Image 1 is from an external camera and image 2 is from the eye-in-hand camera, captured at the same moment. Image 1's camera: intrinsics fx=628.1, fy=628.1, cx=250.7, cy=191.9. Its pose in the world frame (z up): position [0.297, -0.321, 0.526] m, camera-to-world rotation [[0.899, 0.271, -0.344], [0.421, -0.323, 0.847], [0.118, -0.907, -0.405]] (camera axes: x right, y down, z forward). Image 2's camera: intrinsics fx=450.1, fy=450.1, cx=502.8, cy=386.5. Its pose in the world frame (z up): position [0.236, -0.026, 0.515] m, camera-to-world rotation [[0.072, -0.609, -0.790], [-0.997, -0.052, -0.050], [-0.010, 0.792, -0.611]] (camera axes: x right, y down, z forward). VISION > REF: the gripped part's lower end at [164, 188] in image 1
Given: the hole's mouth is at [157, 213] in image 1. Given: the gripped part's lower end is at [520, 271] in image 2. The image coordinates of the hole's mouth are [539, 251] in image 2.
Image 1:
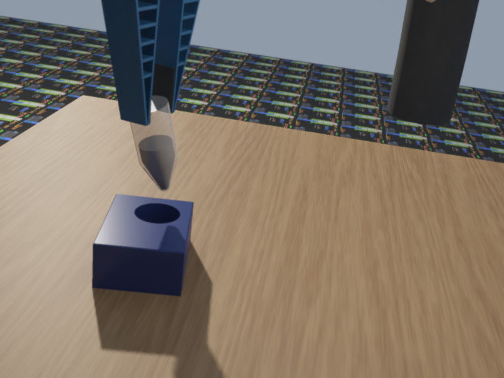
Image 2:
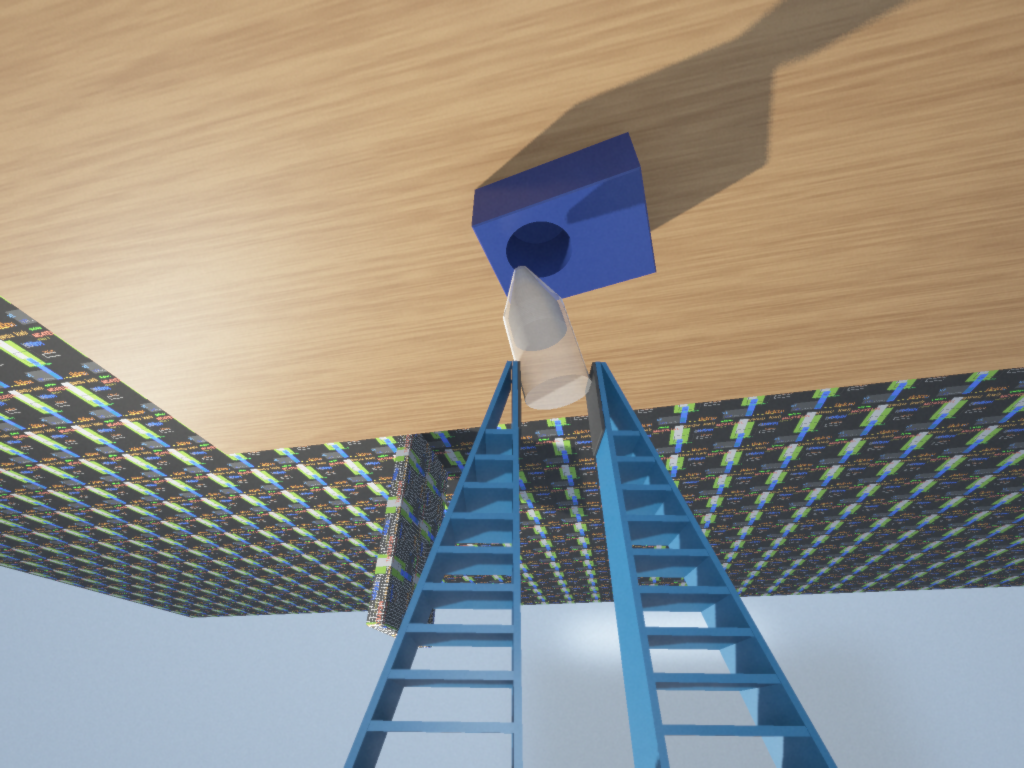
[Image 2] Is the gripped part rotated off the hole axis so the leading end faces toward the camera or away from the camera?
Toward

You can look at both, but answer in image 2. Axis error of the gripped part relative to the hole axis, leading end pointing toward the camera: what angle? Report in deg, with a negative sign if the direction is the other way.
10

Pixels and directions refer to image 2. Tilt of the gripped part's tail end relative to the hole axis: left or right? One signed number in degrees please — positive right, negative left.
12
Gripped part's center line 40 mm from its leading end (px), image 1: [151, 126]
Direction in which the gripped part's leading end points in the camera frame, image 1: [0.10, 0.84, 0.54]
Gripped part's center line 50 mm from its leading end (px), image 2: [556, 385]
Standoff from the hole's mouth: 12 mm
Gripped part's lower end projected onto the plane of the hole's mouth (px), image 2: [520, 251]
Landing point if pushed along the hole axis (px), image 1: [163, 208]
